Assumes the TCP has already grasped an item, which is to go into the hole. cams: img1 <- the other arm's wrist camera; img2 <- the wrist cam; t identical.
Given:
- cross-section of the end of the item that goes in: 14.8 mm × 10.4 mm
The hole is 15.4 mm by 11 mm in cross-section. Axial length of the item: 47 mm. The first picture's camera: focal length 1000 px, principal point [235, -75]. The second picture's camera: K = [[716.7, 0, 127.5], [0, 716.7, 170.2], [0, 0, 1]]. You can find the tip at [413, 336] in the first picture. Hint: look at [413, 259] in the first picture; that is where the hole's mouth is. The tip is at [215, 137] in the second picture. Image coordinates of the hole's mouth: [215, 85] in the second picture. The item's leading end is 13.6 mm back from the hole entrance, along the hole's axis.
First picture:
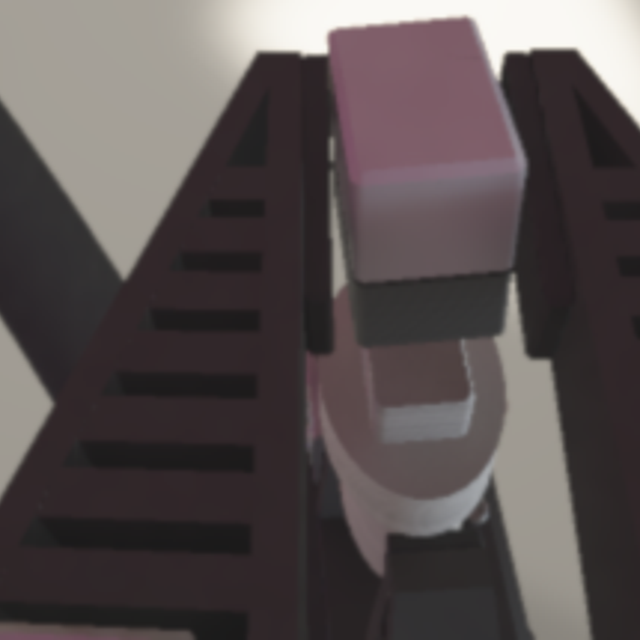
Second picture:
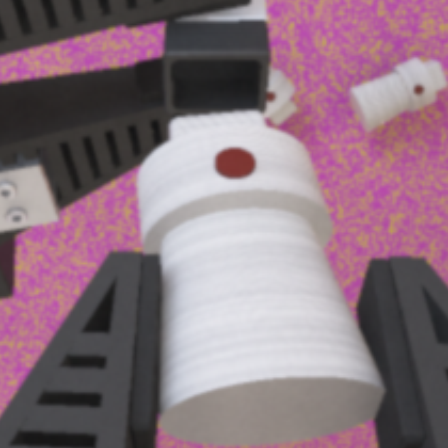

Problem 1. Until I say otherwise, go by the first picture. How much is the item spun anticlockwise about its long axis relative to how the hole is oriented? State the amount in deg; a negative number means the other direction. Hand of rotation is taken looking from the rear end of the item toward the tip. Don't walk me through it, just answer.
0

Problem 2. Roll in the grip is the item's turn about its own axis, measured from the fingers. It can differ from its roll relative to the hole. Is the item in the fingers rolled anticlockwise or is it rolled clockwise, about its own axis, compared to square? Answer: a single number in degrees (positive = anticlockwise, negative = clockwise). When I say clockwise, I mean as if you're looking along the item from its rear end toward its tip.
0

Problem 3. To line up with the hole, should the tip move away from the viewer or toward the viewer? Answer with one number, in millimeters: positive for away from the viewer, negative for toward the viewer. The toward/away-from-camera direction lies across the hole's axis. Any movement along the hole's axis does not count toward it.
0.1

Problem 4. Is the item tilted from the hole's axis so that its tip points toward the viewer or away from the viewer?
Toward

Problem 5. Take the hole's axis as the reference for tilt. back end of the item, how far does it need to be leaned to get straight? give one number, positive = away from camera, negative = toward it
-8°

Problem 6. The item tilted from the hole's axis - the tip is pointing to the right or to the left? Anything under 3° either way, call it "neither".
neither

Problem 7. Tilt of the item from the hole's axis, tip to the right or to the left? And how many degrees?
Right, 2°
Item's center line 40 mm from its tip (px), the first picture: [400, 464]
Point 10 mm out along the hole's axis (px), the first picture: [411, 316]
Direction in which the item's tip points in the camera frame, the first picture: [-0.08, -0.71, -0.70]
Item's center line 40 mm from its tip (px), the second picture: [262, 359]
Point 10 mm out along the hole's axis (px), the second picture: [216, 123]
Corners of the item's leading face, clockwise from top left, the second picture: [171, 118], [261, 110], [257, 155], [172, 163]
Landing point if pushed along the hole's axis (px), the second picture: [215, 84]
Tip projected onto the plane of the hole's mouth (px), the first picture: [415, 259]
